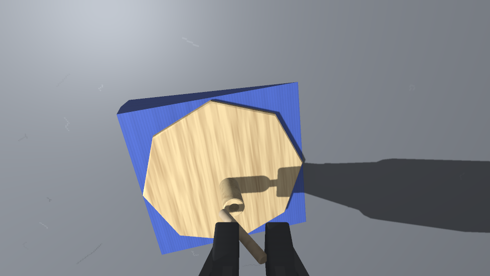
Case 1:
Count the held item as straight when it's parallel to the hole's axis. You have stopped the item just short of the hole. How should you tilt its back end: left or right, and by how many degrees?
Left, 20°

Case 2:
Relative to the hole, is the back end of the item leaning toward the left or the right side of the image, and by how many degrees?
Toward the right side, 20 degrees

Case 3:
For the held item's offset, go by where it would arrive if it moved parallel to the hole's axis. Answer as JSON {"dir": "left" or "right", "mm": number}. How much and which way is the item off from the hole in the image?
{"dir": "left", "mm": 5.6}

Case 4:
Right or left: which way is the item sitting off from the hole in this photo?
left
